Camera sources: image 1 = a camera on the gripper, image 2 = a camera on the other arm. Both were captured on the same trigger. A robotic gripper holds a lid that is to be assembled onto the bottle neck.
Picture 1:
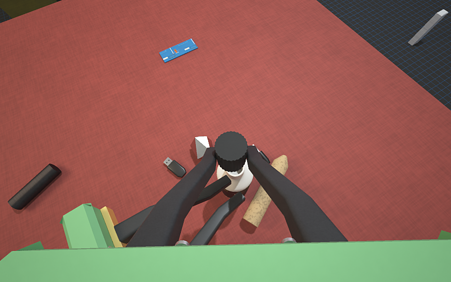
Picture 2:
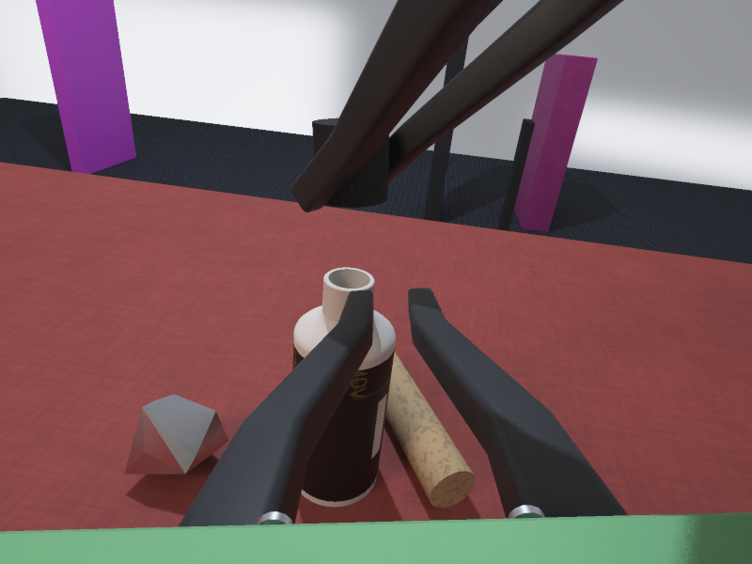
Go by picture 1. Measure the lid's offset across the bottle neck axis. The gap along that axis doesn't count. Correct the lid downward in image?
No

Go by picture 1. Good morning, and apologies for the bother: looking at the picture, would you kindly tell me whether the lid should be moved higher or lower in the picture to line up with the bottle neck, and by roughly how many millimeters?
Higher, by 1.2 mm

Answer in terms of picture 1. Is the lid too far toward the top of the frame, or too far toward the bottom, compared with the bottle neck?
Too far toward the bottom

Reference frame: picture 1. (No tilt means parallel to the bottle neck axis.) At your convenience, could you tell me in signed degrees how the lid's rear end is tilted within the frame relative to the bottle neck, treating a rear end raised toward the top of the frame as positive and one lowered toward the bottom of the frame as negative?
+5.5°

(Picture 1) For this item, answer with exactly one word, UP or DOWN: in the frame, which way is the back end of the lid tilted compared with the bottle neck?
UP

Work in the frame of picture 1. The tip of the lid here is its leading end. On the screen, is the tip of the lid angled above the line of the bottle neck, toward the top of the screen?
No

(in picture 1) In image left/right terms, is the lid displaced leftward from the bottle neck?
Yes

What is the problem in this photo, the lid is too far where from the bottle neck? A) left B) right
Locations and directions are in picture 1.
A
